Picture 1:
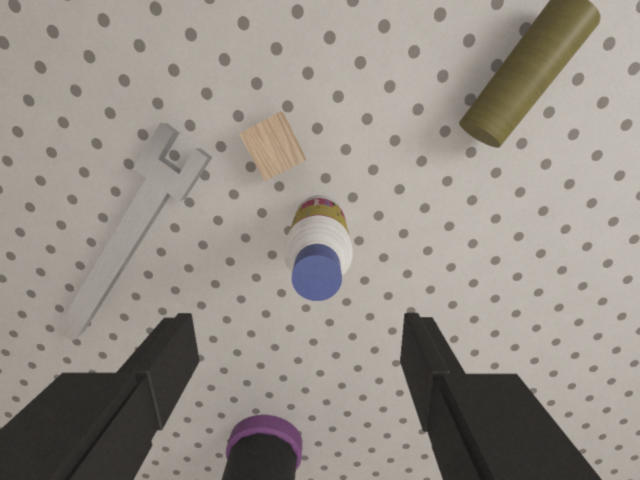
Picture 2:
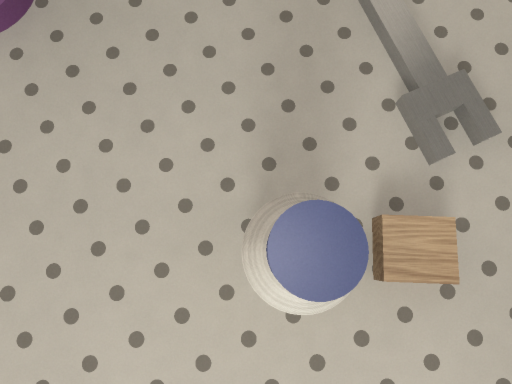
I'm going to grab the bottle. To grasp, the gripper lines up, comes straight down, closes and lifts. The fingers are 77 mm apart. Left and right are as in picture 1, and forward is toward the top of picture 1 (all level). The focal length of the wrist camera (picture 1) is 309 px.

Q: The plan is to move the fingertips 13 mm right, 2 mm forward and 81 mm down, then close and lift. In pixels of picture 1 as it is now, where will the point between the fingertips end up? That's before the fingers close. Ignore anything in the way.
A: (328, 253)

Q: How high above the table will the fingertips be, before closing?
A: 100 mm

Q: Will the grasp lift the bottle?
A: Yes

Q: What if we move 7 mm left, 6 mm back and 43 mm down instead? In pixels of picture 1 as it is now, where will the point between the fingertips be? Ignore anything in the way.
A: (291, 295)

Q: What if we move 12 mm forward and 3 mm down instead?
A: (298, 305)

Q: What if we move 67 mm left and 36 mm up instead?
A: (37, 420)

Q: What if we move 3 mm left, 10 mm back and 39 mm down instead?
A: (299, 306)

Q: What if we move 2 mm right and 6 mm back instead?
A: (304, 351)

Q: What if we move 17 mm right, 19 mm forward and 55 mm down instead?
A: (338, 242)

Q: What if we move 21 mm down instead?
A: (302, 308)

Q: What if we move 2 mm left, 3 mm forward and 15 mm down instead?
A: (297, 309)
